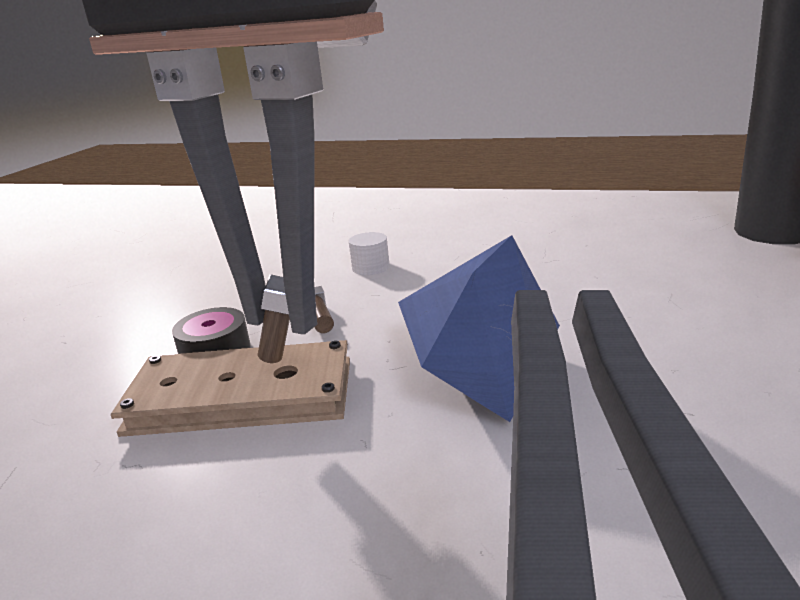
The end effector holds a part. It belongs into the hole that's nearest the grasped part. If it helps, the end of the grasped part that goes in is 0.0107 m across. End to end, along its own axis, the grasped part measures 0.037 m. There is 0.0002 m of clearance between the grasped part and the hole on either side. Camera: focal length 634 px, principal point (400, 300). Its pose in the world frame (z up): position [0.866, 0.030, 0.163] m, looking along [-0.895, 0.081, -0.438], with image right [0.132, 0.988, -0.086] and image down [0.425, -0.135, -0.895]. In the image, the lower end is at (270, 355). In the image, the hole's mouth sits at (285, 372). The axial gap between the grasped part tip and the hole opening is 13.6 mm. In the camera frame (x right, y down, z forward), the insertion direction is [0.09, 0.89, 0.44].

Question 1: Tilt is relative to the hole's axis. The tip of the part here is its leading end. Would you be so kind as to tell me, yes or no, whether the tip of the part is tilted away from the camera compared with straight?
Yes
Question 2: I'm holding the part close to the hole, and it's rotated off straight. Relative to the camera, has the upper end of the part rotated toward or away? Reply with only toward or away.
toward
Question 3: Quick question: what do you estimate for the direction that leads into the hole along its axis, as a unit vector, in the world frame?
[0.00, 0.00, -1.00]
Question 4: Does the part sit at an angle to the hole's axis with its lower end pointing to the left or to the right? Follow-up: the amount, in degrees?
17° left
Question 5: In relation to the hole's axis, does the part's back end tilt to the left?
no
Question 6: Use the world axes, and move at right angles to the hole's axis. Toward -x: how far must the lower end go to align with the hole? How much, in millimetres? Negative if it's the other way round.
7
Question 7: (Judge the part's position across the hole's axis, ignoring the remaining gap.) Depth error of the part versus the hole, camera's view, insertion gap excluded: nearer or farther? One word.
nearer
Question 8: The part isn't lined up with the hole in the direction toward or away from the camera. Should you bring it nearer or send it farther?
Farther
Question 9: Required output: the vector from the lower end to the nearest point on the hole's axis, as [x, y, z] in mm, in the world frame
[-6.9, 4.3, 0.0]
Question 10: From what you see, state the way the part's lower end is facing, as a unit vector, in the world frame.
[-0.14, -0.31, -0.94]
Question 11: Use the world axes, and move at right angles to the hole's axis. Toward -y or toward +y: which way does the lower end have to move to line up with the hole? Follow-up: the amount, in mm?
4 mm +y
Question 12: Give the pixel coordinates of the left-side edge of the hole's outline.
(273, 374)
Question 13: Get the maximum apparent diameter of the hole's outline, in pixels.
25
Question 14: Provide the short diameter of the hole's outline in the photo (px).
13
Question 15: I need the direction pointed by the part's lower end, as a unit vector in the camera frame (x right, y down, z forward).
[-0.25, 0.82, 0.51]
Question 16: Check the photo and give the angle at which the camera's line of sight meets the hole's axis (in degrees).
59
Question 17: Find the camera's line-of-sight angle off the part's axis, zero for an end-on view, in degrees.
52
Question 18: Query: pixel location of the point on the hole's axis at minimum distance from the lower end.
(280, 346)
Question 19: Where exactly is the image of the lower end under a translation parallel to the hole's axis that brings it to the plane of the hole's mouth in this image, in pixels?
(275, 381)
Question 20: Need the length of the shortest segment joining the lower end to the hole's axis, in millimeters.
8
